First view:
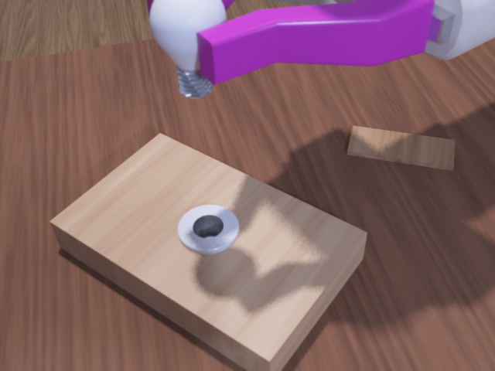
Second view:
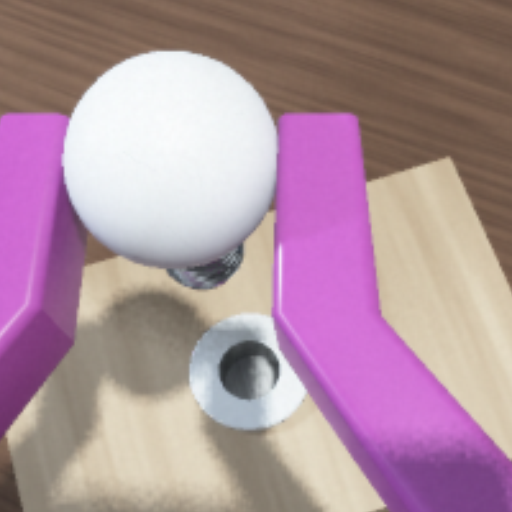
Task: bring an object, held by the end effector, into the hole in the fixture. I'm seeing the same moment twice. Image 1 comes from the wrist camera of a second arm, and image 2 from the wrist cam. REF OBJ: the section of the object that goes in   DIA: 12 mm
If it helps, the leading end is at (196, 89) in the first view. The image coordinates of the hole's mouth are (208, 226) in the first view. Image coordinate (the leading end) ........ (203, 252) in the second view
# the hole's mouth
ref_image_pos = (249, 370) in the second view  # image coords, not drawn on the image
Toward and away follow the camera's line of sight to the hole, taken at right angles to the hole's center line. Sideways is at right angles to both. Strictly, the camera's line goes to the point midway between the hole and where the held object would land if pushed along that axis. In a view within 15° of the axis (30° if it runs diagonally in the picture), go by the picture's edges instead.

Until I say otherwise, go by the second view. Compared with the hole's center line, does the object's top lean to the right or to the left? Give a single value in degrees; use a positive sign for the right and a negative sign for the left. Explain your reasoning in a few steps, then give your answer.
Leading end at (203, 252)
30 mm back along its center line: (166, 144)
If it were straight, that would be at (166, 143)
The difference has a component of 0.7 px to the left
At about 9.24 px/mm, that's 0.7 / 9.24 = 0.1 mm
Its top leans asin(0.1 / 30) = 0° that way
So: 0
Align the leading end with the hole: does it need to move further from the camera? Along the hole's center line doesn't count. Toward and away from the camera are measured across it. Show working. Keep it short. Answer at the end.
The second view: leading end at (203, 252), hole at (249, 370)
The first view: leading end at (196, 89), hole at (208, 226)
Let g be the gap along the axis, d the offset away from the second view's camera, and s the offset to the right in the second view
s ≈ -0.7 mm
In the second view it looks 17.4 mm out along the axis: 0.27 g + 0.96 d + 0.01 s = 17.4
In the first view it looks 47.8 mm out along the axis: 0.66 g - 0.56 d + 0.5 s = 47.8
Solving: g = 71.3 mm, d = -1.9 mm
So: yes
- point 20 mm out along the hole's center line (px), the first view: (204, 194)
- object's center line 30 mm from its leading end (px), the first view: (187, 10)
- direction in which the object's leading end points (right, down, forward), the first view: [0.03, 0.71, 0.71]
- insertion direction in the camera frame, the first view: [0.04, 0.71, 0.71]
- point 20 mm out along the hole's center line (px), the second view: (240, 344)
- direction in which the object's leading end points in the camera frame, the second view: [0.00, 0.51, 0.86]
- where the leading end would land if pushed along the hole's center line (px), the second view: (249, 378)
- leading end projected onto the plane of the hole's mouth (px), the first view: (211, 224)
